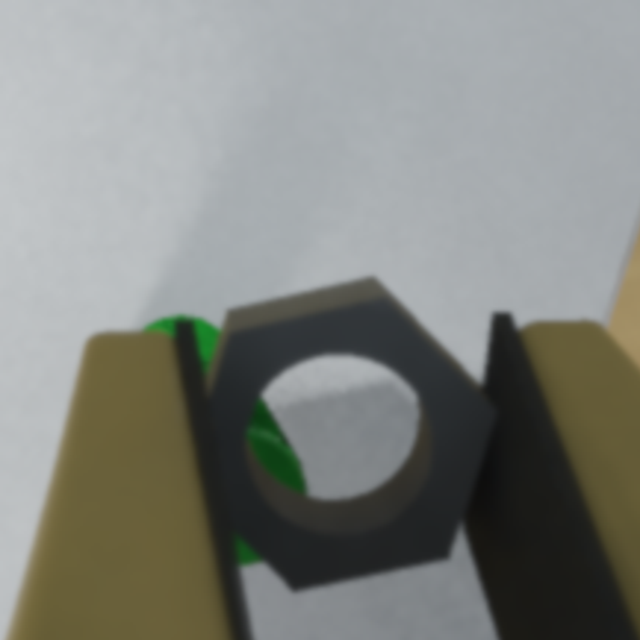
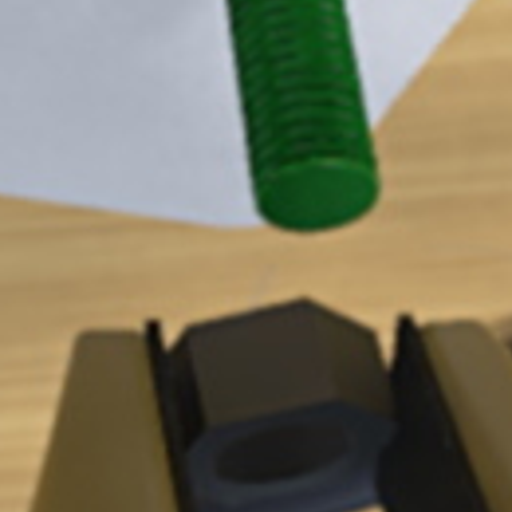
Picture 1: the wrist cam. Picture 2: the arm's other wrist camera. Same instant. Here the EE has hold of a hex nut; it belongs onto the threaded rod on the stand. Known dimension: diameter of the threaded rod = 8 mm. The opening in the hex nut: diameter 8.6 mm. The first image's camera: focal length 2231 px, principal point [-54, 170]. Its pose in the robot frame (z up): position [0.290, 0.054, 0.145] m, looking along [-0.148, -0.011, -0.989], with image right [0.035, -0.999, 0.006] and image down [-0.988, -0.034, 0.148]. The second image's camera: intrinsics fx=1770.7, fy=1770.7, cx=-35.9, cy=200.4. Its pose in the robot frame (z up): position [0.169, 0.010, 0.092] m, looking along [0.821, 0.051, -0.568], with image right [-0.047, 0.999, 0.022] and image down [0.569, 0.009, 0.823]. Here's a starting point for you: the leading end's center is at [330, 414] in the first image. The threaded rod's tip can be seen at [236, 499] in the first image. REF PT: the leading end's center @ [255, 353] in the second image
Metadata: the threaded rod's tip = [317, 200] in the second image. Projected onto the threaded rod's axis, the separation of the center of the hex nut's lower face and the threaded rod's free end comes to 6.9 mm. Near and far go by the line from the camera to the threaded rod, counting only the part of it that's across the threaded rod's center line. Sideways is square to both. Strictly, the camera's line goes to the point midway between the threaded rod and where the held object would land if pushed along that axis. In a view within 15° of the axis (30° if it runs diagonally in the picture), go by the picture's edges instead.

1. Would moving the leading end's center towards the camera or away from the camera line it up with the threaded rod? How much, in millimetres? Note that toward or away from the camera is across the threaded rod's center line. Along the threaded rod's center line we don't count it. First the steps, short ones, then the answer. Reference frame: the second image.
The second image: leading end at [255, 353], threaded rod at [317, 200]
The first image: leading end at [330, 414], threaded rod at [236, 499]
Let g be the gap along the axis, d the offset away from the second image's camera, and s the offset to the right in the second image
s ≈ -5.0 mm
In the second image it looks 8.7 mm out along the axis: 0.83 g + 0.55 d + 0.02 s = 8.7
In the first image it looks -1.9 mm out along the axis: 0.32 g - 0.93 d - 0.18 s = -1.9
Solving: g = 7.0 mm, d = 5.4 mm
=> towards, 5.4 mm
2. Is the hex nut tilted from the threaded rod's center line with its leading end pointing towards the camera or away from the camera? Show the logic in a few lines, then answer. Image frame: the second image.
If it were straight, the hex nut would be seen about 61° from end-on
It's seen about 65° from end-on
Its back end leans 65 - 61 = 4° away from the camera, so its leading end points towards the camera
=> towards
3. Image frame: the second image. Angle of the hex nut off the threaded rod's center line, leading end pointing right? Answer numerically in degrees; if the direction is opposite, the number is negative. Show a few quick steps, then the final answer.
Leading end at [255, 353]
10 mm back along its center line: [294, 504]
If it were straight, that would be at [275, 503]
The difference has a component of 18.3 px right
At about 17.35 px/mm, that's 18.3 / 17.35 = 1.1 mm
Its back end leans asin(1.1 / 10) = 6° that way, so its leading end points left
=> -6
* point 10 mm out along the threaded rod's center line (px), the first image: [264, 559]
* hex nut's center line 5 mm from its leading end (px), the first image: [336, 437]
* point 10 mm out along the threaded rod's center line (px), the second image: [341, 344]
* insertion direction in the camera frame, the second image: [-0.02, -0.82, 0.57]
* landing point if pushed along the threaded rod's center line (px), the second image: [243, 259]
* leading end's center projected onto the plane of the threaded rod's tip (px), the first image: [307, 381]
